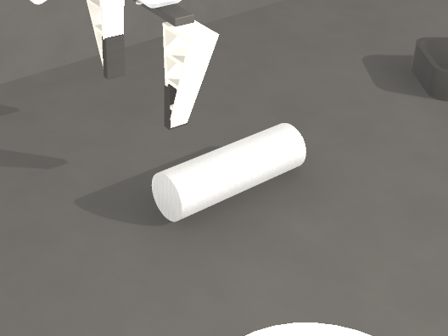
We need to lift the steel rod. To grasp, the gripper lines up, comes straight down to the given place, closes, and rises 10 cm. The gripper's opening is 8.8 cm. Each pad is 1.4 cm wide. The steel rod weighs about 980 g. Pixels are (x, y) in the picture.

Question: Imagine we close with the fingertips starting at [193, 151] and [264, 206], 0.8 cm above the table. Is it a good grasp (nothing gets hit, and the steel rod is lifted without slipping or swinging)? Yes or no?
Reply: Yes
